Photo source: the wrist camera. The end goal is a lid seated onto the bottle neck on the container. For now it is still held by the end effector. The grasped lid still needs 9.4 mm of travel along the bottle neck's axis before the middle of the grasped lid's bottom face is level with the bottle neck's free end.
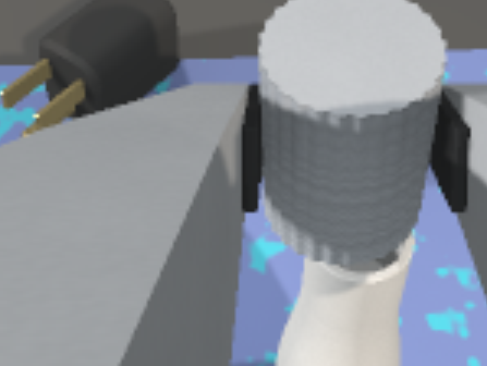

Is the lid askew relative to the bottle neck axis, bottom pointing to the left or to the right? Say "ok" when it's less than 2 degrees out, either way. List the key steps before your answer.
Bottom at (341, 199)
30 mm back along its center line: (351, 57)
If it were straight, that would be at (362, 57)
The difference has a component of 11.0 px to the left
At about 7.9 px/mm, that's 11.0 / 7.9 = 1.4 mm
Its tail end leans asin(1.4 / 30) = 3° that way, so its bottom points to the right
=> right

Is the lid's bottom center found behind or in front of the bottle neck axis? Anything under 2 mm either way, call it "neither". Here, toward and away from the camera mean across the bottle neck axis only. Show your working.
Bottom at (341, 199), bottle neck at (361, 235)
Gap along the axis ≈ 9.4 mm
Pushed straight on, it lands at (336, 235)
Its miss has a component of 3.9 px toward the viewer
Scale that way ≈ 5.24 px/mm
Offset = 3.9 / 5.24 = 0.7 mm
=> neither

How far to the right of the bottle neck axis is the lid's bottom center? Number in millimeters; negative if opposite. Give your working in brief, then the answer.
Bottom at (341, 199), bottle neck at (361, 235)
Gap along the axis ≈ 9.4 mm
Pushed straight on, it lands at (336, 235)
Its miss has a component of 24.7 px to the left
Scale that way ≈ 6.38 px/mm
Offset = 24.7 / 6.38 = 3.9 mm
=> -3.9

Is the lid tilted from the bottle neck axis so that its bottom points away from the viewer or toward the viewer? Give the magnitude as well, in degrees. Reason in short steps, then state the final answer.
Bottom at (341, 199)
30 mm back along its center line: (351, 57)
If it were straight, that would be at (362, 57)
The difference has a component of 1.3 px toward the viewer
At about 5.56 px/mm, that's 1.3 / 5.56 = 0.2 mm
Its tail end leans asin(0.2 / 30) = 0° that way
=> 0 degrees
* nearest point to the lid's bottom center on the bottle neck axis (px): (367, 199)
